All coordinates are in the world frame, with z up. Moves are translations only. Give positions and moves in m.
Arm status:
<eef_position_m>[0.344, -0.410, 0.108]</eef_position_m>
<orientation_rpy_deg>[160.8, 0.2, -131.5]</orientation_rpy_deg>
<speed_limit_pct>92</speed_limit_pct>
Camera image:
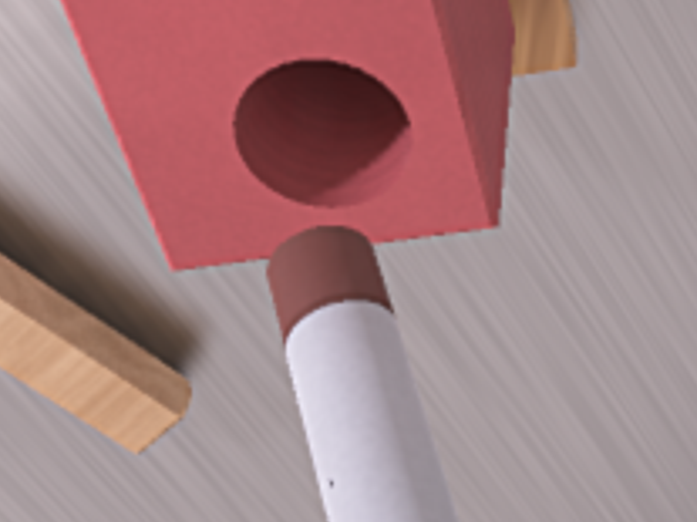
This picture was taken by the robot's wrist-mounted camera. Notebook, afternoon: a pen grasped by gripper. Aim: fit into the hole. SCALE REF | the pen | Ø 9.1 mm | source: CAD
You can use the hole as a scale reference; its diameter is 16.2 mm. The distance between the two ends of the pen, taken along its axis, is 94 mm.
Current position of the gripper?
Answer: [0.344, -0.410, 0.108]
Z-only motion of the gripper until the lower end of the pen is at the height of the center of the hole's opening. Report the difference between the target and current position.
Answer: [0.000, 0.000, -0.016]
